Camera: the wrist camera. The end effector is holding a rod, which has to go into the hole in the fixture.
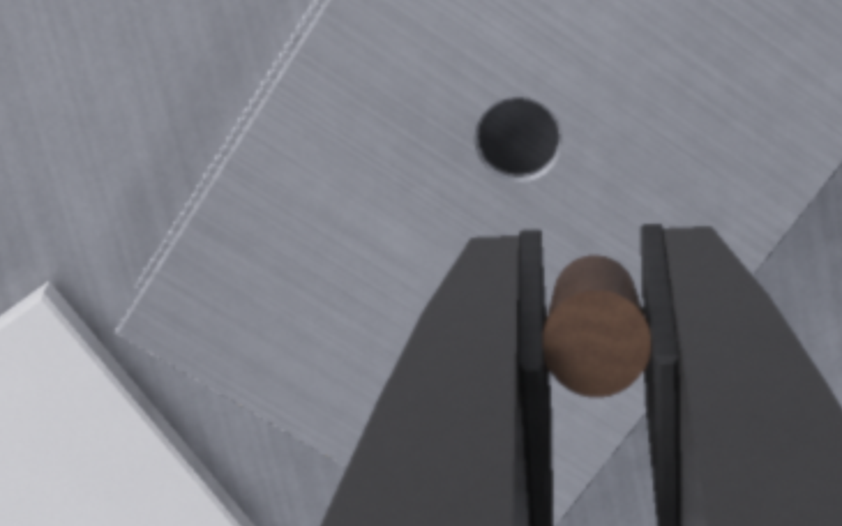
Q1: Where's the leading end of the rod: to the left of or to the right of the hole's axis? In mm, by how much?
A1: right, 7.2 mm

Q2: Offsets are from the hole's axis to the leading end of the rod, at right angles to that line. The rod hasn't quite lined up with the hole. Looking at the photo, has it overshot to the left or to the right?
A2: It has overshot to the right.

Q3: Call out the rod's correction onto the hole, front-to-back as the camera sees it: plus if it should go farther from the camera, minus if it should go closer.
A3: +3.5 mm

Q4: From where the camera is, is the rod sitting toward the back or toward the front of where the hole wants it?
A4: front

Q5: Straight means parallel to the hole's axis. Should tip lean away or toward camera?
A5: toward

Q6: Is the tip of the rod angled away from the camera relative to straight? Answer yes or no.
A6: yes

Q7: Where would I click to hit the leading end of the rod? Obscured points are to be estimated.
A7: (594, 296)

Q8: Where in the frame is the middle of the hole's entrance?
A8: (518, 139)

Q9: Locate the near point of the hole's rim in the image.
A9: (517, 100)

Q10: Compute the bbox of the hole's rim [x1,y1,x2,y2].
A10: [478, 100, 559, 178]

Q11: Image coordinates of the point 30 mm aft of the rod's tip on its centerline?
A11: (596, 332)

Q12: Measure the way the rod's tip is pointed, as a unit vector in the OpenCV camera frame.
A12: [0.01, -0.16, 0.99]

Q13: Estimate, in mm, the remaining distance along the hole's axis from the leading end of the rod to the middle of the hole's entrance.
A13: 53.3 mm

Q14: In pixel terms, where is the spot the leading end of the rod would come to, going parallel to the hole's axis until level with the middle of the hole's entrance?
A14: (583, 109)

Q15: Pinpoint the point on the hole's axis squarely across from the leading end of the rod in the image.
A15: (510, 334)

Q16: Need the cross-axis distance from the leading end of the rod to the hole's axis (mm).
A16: 8.0 mm

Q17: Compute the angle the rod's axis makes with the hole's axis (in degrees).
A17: 18.1°
